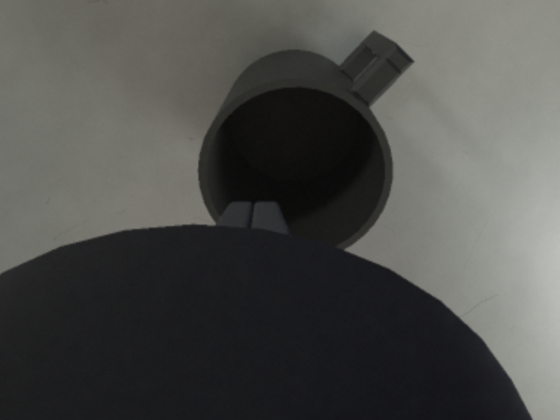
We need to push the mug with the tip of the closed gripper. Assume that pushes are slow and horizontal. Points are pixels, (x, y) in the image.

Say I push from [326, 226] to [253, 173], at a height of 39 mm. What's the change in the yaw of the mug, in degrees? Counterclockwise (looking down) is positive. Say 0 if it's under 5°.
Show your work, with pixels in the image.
In the image, it goes mostly left.
The center of mass is at [302, 130].
The push's line passes below the center of mass.
Pushing left, below the center of mass, turns it clockwise.
Answer: -36
